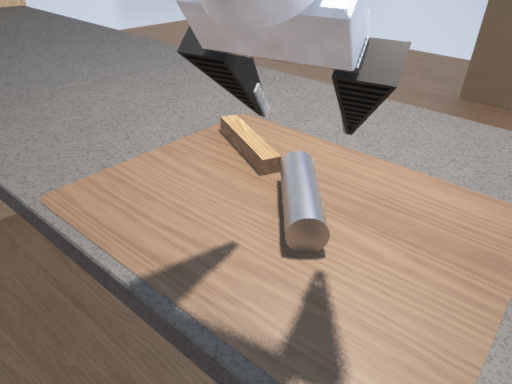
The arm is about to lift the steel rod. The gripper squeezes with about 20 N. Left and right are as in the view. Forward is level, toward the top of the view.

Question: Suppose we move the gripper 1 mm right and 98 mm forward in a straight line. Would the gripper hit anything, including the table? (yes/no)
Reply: no
